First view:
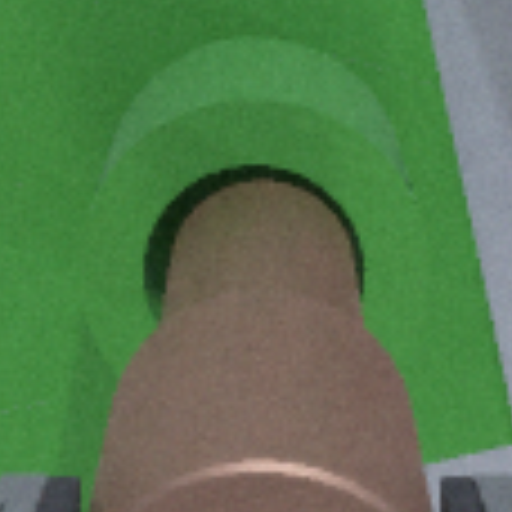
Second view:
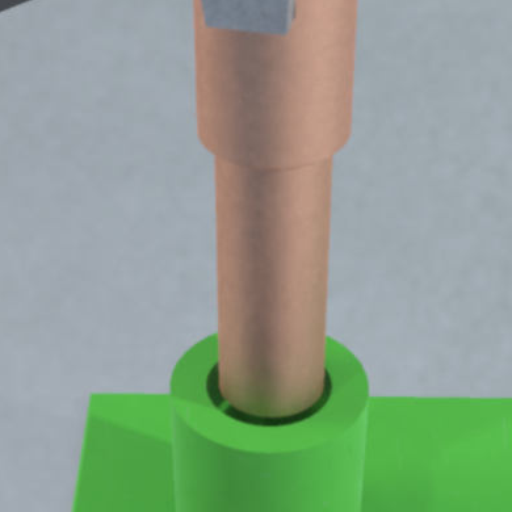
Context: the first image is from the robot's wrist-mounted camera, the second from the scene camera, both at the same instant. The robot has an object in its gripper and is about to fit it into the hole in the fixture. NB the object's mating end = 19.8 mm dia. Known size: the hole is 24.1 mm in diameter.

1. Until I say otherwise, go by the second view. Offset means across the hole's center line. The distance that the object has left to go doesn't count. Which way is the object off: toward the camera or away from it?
Toward the camera, 1.0 mm.
